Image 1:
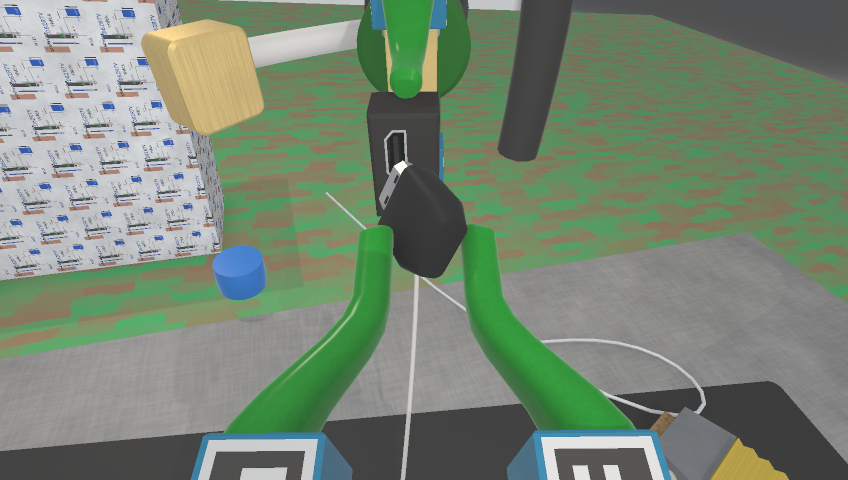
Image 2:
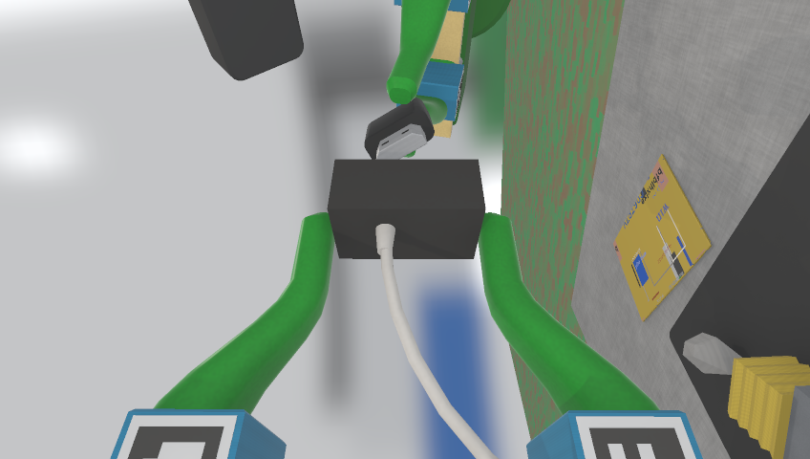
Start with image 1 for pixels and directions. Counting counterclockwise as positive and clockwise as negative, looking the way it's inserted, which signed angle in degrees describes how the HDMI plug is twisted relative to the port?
-29°

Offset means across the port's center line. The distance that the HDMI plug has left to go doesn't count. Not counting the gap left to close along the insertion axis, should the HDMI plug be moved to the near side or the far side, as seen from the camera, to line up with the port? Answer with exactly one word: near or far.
near

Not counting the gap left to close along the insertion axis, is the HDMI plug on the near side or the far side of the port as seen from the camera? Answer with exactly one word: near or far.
far

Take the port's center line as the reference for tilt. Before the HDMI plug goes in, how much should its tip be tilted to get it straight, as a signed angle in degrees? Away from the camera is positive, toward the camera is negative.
-5°

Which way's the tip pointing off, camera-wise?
Away from the camera.

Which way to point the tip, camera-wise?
Toward the camera.

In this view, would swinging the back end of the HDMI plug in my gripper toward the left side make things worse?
No
